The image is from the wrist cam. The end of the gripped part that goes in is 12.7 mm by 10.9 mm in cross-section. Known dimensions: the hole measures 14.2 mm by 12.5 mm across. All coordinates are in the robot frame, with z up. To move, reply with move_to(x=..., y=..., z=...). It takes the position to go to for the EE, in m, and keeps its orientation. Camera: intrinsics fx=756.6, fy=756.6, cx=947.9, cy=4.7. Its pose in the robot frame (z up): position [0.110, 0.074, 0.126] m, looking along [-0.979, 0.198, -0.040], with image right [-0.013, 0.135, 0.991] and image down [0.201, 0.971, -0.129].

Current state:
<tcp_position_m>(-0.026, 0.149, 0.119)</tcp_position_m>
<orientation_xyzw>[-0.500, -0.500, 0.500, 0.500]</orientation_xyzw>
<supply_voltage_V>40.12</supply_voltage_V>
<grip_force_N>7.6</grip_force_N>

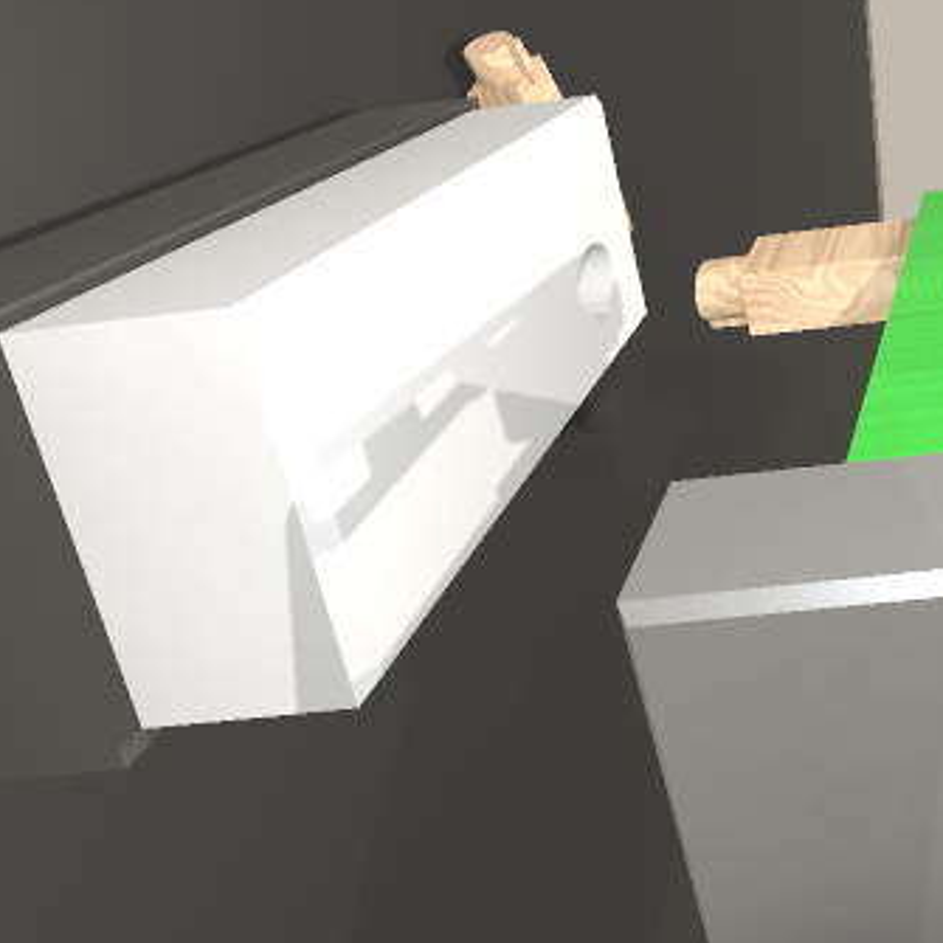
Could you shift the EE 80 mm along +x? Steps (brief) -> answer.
Now at (-0.026, 0.149, 0.119)
Move by (0.080, 0.000, 0.000)
x: -0.026 + 0.080 = 0.054
y: 0.149 + 0.000 = 0.149
z: 0.119 + 0.000 = 0.119
Final answer: move_to(x=0.054, y=0.149, z=0.119)
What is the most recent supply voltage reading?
40.12 V
